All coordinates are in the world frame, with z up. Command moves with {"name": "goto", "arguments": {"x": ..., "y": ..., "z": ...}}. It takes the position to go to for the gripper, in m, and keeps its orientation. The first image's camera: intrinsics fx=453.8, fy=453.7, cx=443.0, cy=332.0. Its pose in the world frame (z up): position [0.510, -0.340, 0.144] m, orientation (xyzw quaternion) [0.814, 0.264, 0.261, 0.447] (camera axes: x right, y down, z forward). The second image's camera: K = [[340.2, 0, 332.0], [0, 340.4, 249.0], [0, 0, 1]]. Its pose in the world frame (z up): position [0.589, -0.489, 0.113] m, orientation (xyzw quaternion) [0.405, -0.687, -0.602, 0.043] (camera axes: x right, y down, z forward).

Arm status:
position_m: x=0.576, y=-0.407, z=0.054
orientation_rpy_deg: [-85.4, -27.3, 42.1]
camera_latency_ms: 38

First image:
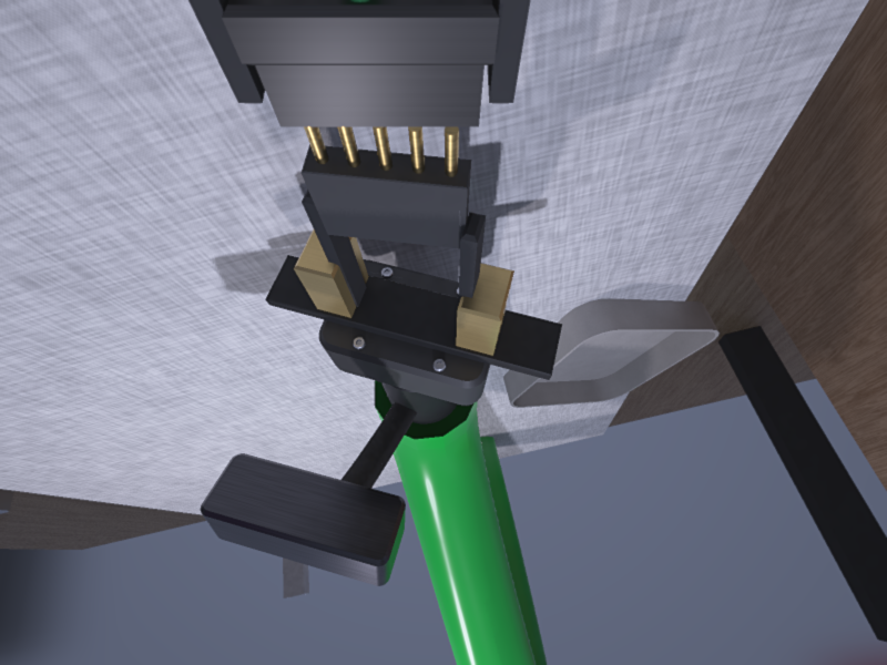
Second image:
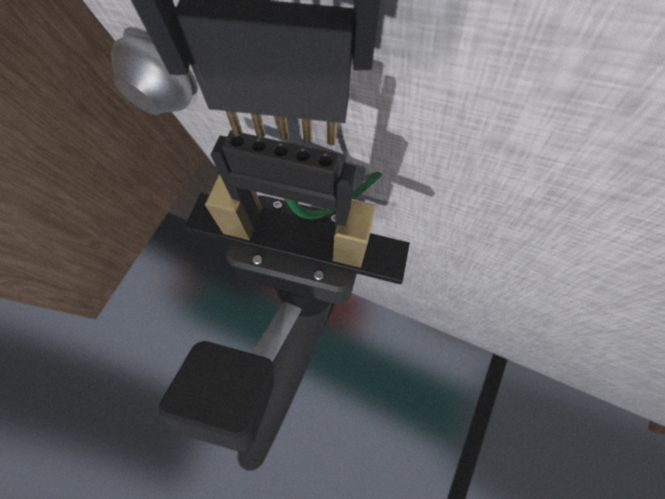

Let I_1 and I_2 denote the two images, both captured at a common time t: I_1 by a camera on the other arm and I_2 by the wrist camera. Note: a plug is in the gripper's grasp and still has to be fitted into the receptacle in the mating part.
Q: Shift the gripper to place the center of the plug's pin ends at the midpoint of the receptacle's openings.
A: {"name": "goto", "arguments": {"x": 0.574, "y": -0.403, "z": 0.057}}

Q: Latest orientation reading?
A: [-85.4, -27.3, 42.1]
